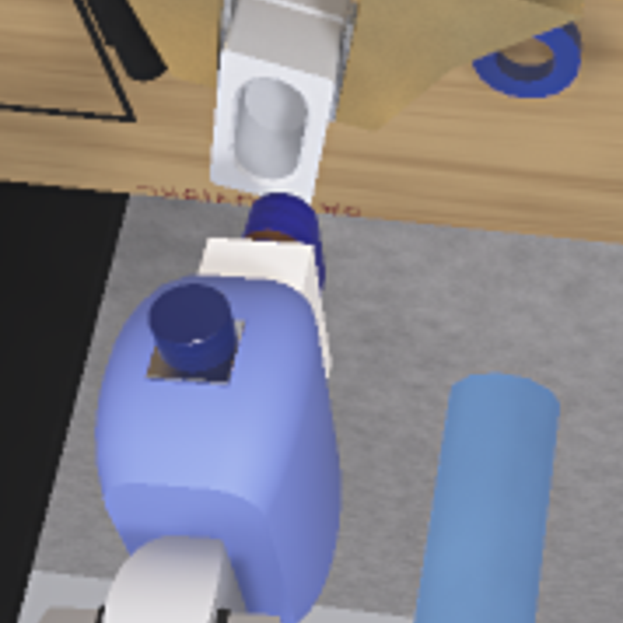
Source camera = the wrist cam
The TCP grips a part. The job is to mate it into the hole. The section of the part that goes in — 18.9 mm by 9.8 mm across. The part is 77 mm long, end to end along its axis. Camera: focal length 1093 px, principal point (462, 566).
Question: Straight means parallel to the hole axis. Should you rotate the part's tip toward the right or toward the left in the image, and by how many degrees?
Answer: Toward the left, 2°

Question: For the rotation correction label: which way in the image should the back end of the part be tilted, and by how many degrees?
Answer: Right, 2°

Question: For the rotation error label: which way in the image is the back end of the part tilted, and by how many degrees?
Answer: Left, 2°

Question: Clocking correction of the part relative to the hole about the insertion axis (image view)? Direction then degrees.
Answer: CW 16 deg

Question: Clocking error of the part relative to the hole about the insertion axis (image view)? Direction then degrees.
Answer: CCW 16 deg

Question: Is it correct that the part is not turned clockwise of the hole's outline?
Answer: Yes

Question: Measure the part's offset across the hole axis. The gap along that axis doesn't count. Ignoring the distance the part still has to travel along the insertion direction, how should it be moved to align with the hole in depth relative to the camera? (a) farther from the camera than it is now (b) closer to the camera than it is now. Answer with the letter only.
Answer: a

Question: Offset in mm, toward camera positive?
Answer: 4.6 mm

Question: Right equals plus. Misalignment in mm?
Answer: 6.3 mm

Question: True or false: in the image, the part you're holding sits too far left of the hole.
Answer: False

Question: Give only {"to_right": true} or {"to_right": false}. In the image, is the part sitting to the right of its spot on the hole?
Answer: {"to_right": true}
